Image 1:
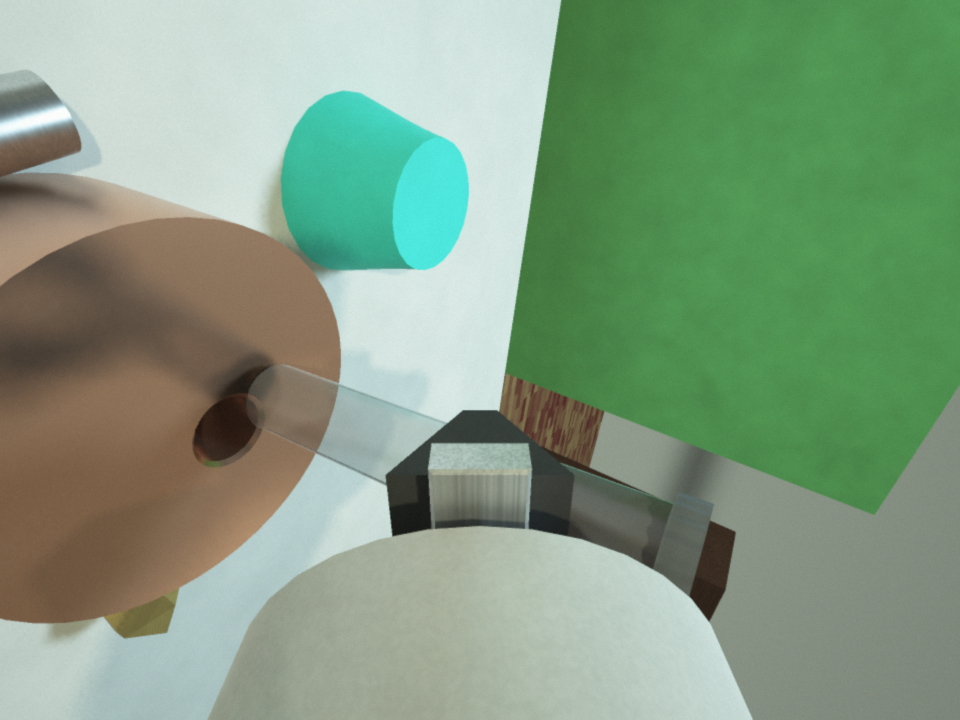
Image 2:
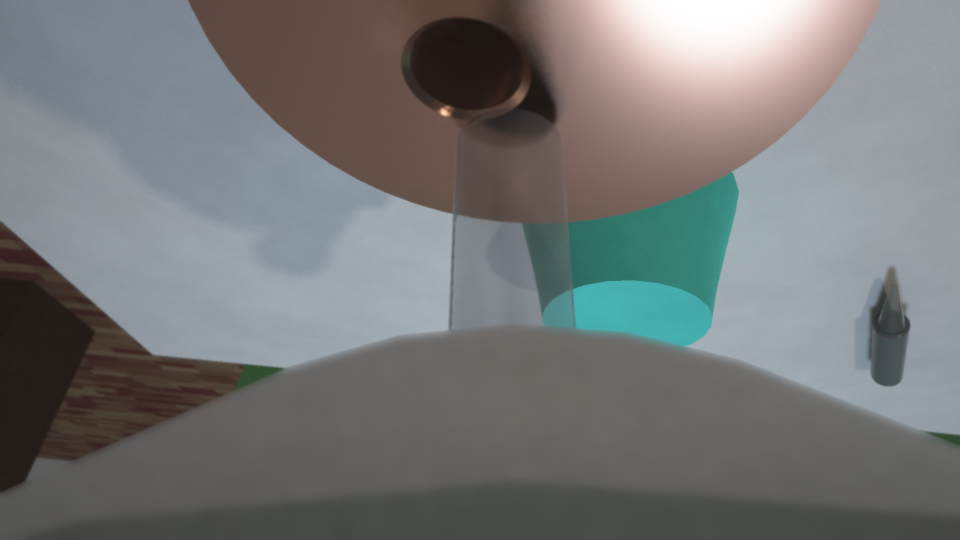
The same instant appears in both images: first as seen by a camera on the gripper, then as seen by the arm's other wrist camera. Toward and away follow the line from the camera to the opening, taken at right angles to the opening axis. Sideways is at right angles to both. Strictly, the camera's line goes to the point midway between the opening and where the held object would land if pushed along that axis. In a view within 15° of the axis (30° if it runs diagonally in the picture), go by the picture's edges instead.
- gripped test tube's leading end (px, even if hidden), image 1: (274,395)
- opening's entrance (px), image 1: (230,430)
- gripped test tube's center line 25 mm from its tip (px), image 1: (330,419)
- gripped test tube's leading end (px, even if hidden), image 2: (508,144)
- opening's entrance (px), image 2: (465,73)
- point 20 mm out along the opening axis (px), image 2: (451,153)
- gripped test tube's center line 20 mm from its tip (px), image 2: (510,225)
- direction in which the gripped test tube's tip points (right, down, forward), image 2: [0.00, -0.85, 0.52]
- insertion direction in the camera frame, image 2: [0.10, -0.85, 0.51]
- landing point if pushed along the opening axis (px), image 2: (510,124)
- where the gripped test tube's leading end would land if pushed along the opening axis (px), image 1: (262,389)
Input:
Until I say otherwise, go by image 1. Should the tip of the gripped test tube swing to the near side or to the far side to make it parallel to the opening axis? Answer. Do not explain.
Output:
near side
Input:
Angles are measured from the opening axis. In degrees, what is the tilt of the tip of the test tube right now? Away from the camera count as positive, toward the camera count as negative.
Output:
+4.6°
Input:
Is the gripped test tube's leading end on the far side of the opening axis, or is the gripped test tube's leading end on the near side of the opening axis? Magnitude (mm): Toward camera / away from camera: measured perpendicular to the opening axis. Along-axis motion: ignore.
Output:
far side, 1.1 mm
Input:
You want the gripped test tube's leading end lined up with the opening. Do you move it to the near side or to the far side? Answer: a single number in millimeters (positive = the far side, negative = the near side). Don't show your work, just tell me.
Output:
-1.1
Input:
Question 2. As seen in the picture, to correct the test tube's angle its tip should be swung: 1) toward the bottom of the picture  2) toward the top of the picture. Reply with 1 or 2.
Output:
2
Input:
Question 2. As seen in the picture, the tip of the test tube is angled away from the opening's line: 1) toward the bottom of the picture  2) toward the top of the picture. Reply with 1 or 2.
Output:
1
